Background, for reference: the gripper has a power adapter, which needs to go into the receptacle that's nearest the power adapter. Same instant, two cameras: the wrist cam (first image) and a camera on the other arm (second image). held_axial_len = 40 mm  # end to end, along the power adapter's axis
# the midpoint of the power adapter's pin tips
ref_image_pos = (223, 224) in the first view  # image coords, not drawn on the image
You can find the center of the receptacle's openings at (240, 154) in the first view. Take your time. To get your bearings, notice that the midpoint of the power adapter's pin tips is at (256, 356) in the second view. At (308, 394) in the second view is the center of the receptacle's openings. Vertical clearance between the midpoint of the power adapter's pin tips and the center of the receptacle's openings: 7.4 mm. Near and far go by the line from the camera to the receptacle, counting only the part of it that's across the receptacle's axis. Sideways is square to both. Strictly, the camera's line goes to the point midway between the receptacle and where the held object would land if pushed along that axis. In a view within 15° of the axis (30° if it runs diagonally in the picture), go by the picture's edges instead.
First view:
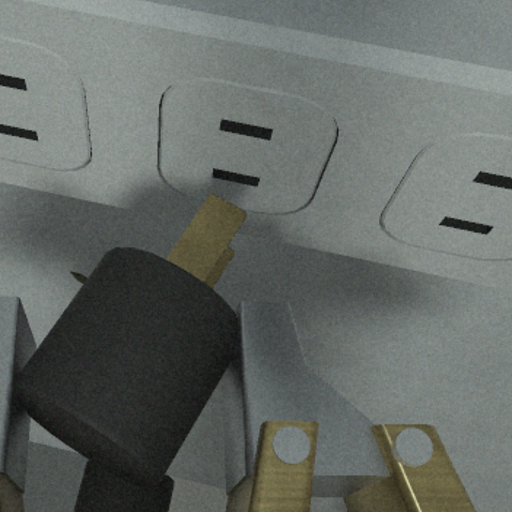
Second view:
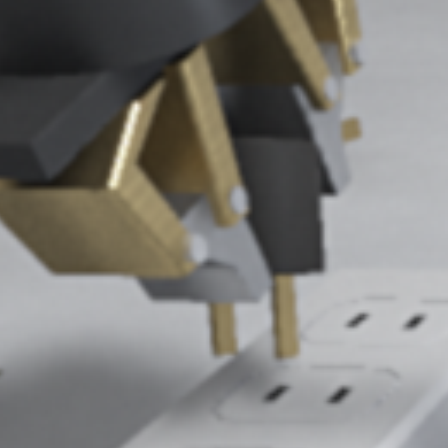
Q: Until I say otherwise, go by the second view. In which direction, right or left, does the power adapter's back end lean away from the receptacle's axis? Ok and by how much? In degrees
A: 10.2° right
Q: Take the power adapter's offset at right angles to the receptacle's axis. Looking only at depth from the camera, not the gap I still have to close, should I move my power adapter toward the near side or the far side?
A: Toward the near side.
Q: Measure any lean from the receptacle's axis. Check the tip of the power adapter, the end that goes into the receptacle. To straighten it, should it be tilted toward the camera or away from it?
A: Away from it
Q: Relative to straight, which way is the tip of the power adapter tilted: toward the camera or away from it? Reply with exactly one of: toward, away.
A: toward
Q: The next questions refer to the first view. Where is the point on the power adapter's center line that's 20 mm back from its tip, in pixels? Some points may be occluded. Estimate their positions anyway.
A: (158, 325)
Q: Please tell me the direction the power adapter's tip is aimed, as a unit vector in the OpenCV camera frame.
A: [0.52, -0.77, 0.37]
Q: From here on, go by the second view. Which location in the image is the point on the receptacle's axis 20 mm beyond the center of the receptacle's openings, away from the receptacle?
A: (282, 295)
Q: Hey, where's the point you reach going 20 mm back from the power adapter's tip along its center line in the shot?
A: (247, 249)
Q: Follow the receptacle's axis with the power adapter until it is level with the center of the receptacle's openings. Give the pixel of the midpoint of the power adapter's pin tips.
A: (266, 392)
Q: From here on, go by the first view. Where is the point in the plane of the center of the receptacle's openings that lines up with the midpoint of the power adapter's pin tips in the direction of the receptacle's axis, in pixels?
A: (232, 184)
